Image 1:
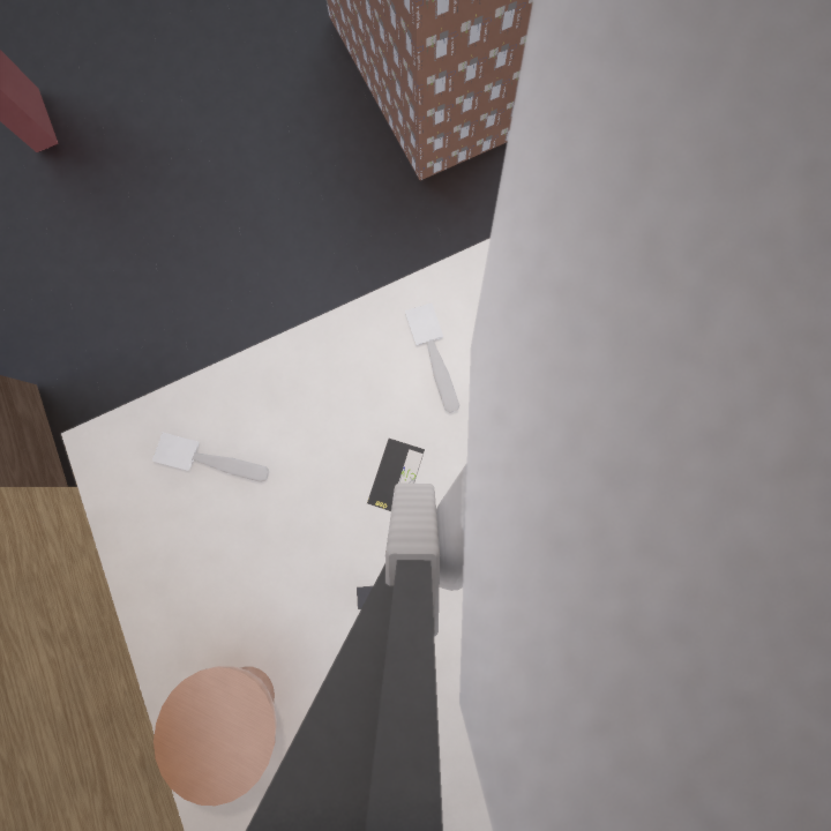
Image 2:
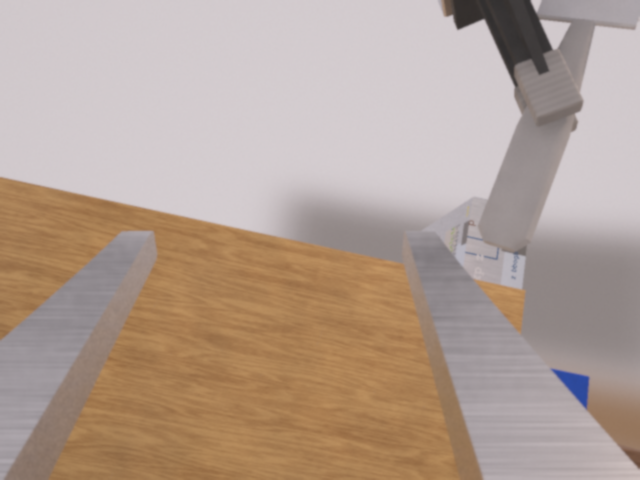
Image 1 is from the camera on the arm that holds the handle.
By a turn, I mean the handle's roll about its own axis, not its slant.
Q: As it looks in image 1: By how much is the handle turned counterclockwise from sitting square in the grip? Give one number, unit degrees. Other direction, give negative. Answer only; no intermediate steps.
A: -4
